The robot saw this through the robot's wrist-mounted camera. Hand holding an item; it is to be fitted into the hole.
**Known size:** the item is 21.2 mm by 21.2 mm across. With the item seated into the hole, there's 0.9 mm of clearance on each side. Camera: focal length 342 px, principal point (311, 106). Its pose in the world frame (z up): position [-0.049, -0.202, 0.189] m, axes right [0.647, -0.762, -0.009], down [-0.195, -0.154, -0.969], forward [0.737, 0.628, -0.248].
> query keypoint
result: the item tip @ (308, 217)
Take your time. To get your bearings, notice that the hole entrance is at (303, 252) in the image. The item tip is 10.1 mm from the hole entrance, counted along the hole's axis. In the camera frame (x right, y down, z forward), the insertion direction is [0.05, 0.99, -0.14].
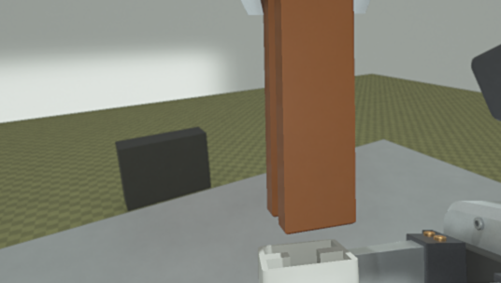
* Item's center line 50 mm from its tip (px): (306, 53)
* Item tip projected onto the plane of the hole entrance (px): (310, 252)
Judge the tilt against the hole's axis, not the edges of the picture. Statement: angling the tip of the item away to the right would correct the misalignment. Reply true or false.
true
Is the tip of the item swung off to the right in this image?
No.
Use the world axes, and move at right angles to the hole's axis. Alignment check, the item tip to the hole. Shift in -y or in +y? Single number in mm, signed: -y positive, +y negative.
-1
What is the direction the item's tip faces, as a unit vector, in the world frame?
[-0.16, -0.14, -0.98]
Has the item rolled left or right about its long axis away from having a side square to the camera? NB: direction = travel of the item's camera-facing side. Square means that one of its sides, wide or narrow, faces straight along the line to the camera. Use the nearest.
Right
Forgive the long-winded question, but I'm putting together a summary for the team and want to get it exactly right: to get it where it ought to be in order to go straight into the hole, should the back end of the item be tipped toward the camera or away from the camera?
Away
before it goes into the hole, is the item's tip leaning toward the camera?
no
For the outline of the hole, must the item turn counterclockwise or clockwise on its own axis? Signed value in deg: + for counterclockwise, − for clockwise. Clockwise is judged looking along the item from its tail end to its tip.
-9
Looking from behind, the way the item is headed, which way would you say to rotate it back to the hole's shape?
Clockwise.
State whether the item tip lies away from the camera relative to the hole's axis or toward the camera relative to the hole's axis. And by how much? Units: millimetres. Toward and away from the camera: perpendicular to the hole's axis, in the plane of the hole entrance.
0 mm
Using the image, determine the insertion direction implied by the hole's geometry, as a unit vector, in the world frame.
[-0.26, -0.28, -0.92]
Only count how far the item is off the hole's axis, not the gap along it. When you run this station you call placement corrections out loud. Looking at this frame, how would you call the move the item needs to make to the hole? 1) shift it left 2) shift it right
1
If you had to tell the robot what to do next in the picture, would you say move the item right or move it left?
I'd say move it left.
